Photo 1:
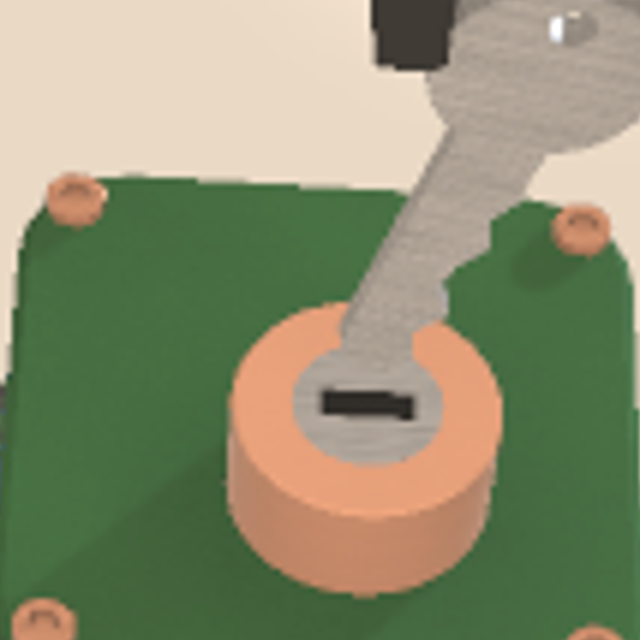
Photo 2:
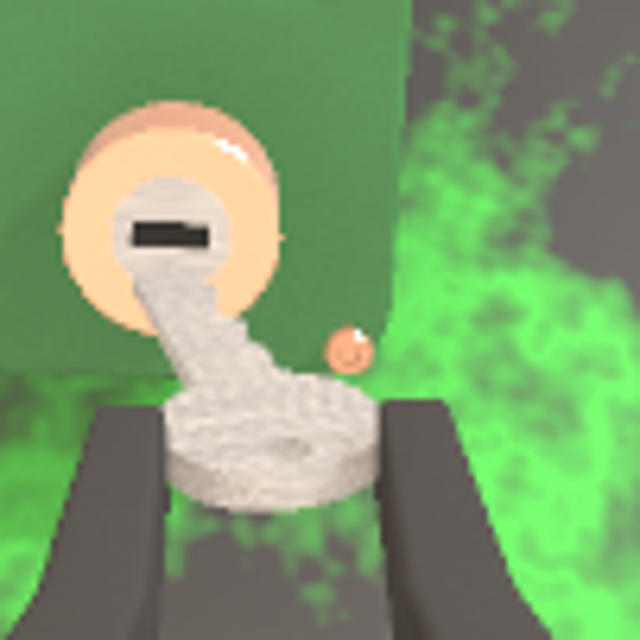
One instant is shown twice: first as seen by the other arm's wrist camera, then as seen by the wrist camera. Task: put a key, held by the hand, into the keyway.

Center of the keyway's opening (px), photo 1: (367, 404)
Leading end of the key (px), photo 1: (372, 360)
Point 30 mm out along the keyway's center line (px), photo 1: (393, 197)
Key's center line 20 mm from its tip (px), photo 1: (448, 228)
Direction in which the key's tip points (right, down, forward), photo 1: [-0.34, 0.50, 0.80]
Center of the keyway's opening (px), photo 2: (170, 235)
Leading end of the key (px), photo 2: (165, 271)
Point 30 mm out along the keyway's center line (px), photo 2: (156, 331)
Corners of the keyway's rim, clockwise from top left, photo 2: (131, 221), (210, 223), (210, 249), (131, 247)
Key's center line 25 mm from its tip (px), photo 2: (220, 357)
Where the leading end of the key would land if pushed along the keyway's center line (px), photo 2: (169, 246)
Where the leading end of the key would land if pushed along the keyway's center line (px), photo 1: (365, 416)
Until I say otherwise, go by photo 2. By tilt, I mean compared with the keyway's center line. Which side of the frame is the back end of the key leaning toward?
Right
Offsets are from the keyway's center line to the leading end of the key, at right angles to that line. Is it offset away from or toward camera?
Away
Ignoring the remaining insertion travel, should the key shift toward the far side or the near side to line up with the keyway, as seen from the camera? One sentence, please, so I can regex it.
It should shift toward the near side.
